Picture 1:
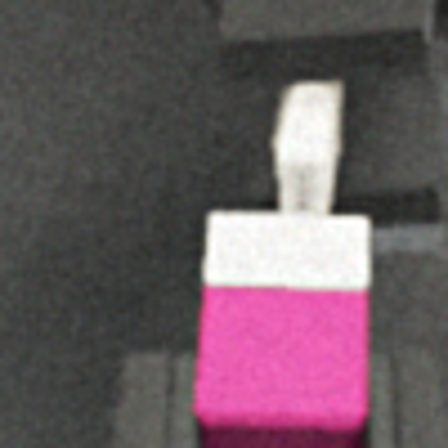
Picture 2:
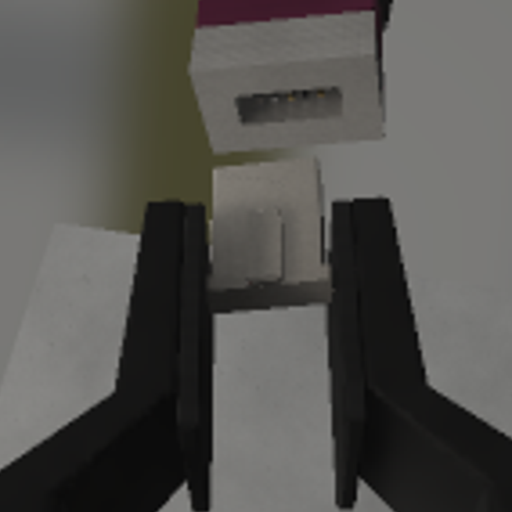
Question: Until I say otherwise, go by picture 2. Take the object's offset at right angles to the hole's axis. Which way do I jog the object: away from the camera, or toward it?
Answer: toward
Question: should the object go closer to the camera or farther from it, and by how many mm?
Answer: closer to the camera, 1.5 mm
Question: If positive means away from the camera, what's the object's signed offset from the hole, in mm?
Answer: +1.5 mm
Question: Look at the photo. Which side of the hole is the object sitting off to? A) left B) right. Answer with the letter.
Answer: A
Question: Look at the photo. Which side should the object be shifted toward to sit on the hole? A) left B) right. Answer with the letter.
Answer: B
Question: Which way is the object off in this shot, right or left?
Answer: It's off to the left.
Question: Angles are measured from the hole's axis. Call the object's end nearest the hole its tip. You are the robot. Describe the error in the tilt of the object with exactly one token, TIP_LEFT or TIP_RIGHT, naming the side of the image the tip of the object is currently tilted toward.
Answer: TIP_LEFT
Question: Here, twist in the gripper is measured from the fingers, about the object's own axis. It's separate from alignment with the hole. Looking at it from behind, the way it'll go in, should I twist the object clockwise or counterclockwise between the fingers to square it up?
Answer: clockwise
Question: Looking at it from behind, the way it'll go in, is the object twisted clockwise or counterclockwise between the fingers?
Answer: counterclockwise
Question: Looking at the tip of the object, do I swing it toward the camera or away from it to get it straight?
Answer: Away
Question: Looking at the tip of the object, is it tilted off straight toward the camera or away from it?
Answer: Toward
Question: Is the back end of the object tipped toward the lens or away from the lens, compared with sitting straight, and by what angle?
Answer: Away from the lens, 3°
